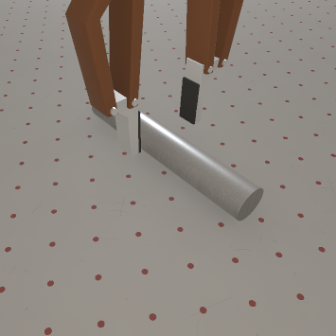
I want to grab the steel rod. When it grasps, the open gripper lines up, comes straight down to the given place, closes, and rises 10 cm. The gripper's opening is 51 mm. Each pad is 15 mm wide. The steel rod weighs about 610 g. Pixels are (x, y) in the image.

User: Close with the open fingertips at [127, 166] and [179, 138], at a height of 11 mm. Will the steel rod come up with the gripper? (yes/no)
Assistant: yes
